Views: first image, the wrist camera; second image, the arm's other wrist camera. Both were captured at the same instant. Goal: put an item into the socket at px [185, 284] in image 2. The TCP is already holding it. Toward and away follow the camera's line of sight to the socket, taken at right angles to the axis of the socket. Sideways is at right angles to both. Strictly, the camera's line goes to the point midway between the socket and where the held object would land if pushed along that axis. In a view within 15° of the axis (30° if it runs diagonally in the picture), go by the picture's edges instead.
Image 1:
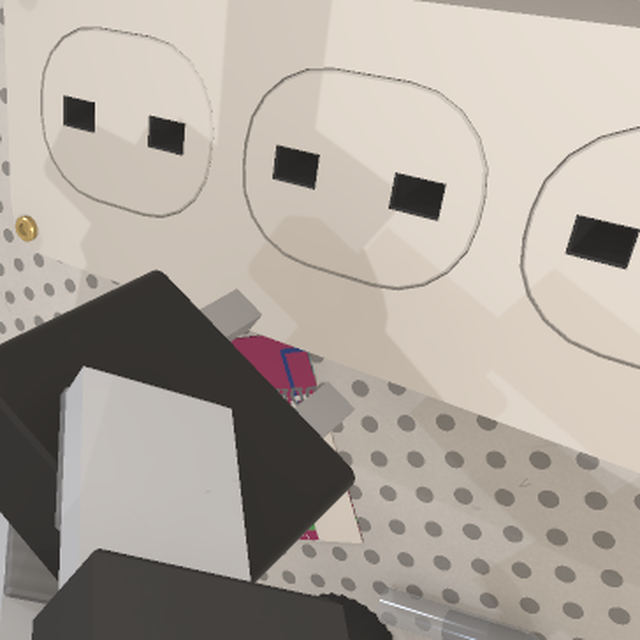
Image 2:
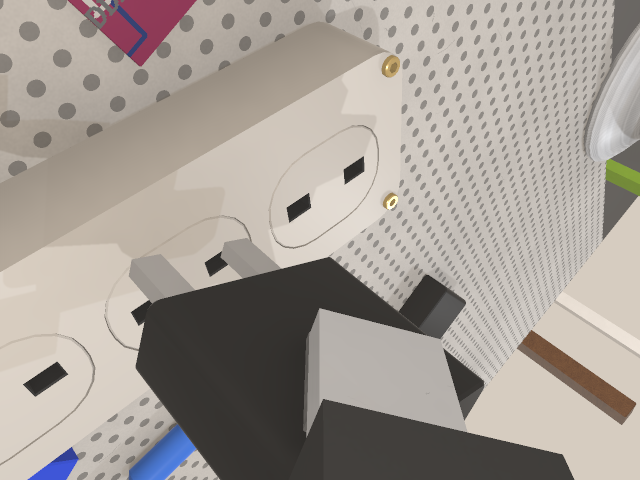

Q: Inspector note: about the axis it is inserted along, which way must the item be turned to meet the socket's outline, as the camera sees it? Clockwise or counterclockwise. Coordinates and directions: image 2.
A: counterclockwise
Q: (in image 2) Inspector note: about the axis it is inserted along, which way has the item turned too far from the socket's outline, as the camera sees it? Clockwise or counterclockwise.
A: clockwise
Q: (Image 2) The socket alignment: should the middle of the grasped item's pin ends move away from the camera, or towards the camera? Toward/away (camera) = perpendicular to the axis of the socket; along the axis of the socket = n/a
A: Away
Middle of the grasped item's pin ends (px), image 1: (289, 353)
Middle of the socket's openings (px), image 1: (353, 181)
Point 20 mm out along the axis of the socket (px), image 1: (294, 213)
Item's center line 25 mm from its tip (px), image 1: (207, 412)
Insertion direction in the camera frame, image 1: [0.63, -0.39, 0.67]
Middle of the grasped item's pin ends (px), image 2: (191, 254)
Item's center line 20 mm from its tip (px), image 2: (247, 310)
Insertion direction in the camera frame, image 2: [-0.66, -0.52, 0.54]
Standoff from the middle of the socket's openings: 16 mm
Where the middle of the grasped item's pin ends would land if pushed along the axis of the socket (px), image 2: (152, 216)
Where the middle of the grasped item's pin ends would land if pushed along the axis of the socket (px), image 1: (334, 320)
